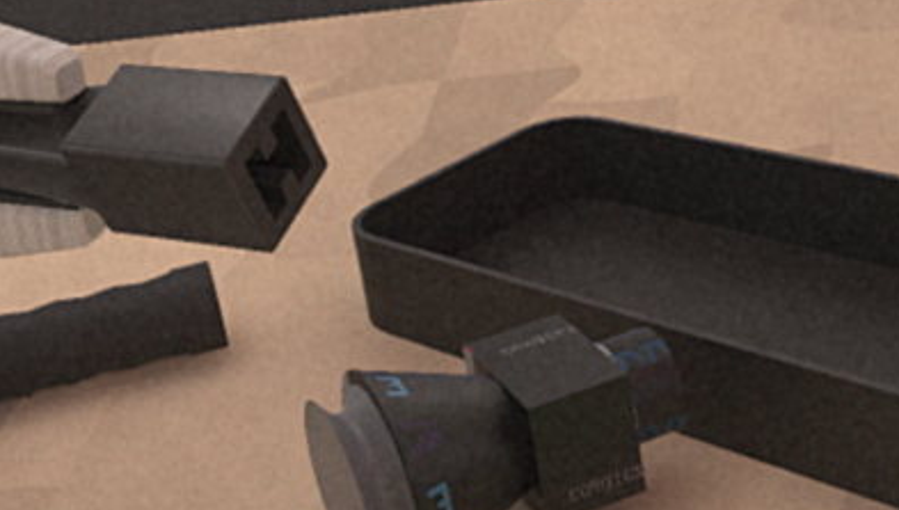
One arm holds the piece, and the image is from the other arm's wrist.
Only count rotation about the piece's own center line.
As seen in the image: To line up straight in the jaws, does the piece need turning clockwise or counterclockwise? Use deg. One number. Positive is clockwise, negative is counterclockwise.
22.1
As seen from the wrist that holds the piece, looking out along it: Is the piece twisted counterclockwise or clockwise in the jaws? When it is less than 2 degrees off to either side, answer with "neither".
Clockwise
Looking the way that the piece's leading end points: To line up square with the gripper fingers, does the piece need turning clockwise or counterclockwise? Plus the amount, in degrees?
22.1 degrees counterclockwise
